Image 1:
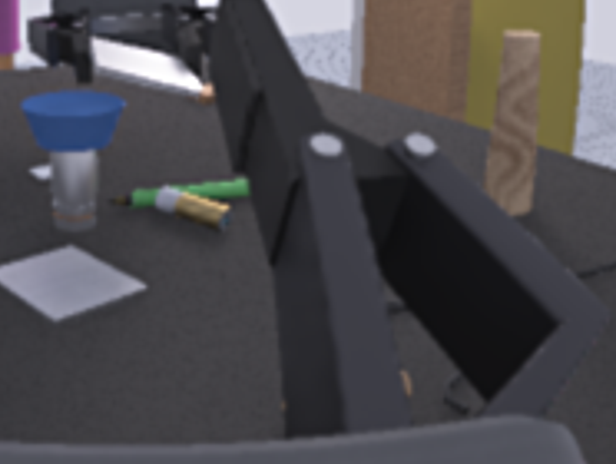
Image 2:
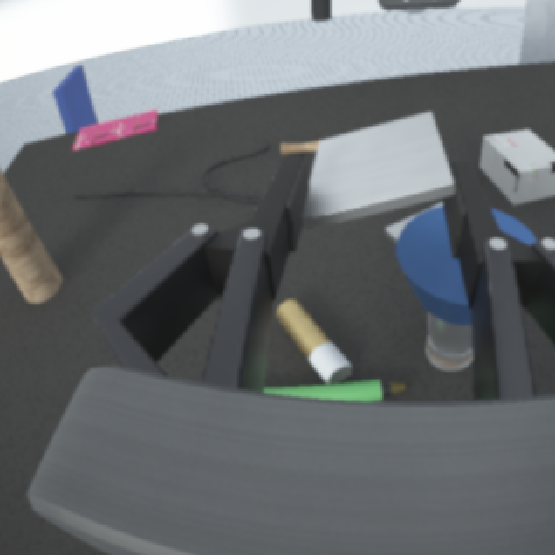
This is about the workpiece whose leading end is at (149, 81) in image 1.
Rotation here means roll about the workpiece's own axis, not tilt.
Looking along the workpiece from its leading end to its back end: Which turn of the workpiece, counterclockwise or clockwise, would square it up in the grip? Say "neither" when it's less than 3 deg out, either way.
Counterclockwise
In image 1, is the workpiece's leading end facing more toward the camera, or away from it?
Toward
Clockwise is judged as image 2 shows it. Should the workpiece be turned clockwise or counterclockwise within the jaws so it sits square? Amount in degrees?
Clockwise, 18 deg
